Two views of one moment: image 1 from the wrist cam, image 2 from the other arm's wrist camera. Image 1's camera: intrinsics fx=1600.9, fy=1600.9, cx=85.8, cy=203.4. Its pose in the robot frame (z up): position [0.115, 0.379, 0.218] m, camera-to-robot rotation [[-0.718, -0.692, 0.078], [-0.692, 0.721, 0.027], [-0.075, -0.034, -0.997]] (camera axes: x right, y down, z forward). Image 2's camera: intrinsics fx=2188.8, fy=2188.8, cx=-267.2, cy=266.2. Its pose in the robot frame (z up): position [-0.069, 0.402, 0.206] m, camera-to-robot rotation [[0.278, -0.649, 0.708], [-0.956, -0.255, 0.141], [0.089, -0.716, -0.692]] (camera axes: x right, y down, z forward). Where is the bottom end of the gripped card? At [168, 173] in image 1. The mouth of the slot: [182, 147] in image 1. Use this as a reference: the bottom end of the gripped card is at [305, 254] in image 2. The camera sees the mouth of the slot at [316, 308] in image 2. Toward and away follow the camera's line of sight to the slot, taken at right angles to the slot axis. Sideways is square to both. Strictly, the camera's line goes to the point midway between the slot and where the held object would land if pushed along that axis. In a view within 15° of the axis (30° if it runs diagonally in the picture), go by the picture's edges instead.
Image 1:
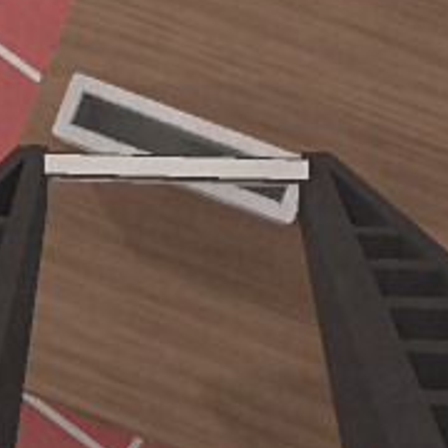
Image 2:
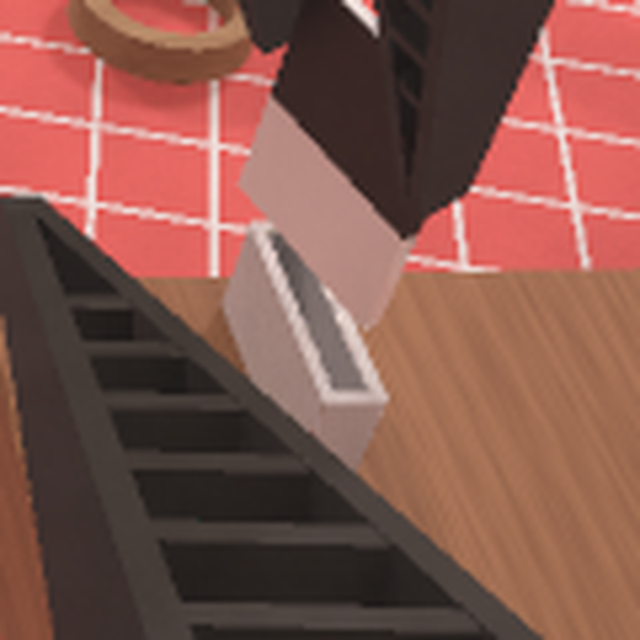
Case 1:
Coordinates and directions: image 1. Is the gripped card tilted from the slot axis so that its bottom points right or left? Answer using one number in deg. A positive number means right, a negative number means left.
-3
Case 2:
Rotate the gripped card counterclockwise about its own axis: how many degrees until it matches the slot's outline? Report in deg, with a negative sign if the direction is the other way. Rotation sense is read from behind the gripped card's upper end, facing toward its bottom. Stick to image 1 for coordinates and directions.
-19
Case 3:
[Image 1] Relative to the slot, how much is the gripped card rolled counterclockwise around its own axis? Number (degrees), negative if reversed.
+19
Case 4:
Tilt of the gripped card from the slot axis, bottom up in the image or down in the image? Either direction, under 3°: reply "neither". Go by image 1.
neither
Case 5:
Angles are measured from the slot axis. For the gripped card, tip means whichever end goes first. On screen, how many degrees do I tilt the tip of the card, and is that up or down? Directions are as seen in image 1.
2°, down
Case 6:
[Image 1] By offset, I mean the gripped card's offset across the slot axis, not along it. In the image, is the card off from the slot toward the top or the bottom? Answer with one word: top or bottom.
bottom
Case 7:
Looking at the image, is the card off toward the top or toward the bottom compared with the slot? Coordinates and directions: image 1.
It's off toward the bottom of the image.
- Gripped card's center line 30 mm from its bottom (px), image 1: [175, 167]
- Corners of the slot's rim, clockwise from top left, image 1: [83, 92], [294, 171], [282, 203], [71, 123]
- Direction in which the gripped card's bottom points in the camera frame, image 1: [0.03, 0.00, 1.00]
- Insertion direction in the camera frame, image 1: [0.07, 0.03, 1.00]
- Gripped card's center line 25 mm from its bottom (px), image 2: [370, 91]
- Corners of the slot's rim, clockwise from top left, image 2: [267, 231], [298, 231], [368, 389], [335, 390]
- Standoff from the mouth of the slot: 8.7 mm
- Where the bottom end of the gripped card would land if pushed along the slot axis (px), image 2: [285, 308]
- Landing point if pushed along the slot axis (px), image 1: [170, 177]
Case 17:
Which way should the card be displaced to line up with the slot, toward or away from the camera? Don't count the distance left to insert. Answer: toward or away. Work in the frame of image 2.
away
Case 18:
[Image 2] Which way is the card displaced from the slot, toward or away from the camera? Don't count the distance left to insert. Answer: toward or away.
toward
